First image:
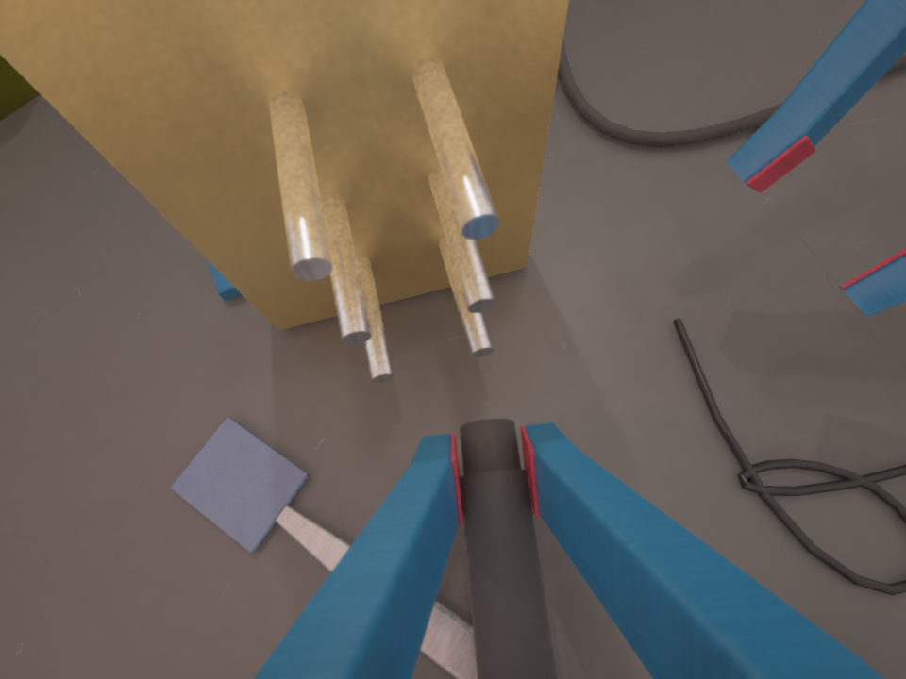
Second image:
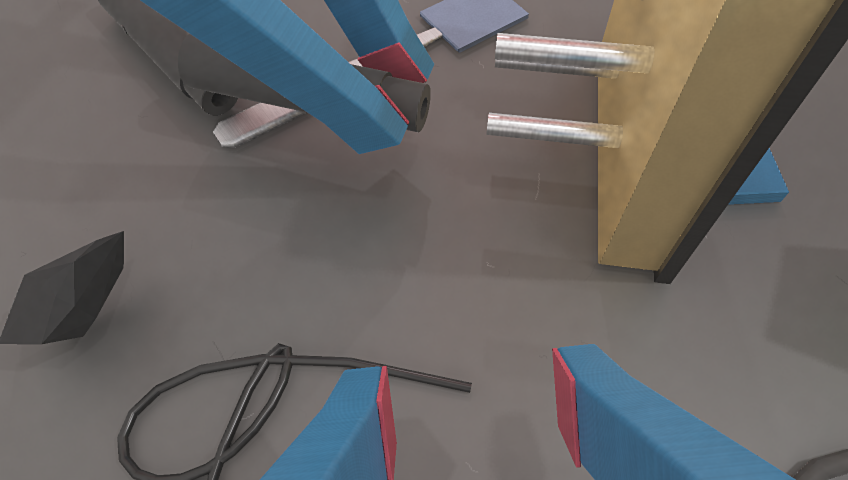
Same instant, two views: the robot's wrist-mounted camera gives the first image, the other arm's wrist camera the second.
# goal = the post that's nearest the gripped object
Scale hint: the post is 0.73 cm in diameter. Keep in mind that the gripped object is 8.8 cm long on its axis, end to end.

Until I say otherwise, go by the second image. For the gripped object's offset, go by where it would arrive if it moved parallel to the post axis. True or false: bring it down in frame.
True

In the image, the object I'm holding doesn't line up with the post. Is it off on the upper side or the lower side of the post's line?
upper

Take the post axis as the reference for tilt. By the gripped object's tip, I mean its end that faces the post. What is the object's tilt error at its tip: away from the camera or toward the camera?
The tip is off by 7° toward the camera.

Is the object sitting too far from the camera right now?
Yes

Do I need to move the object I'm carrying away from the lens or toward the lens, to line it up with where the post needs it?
I need to move it toward the lens.

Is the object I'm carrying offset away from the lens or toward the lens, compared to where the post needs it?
It's offset away from the lens.

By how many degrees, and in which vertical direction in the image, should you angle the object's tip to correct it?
6° up

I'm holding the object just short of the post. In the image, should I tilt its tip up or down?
Up
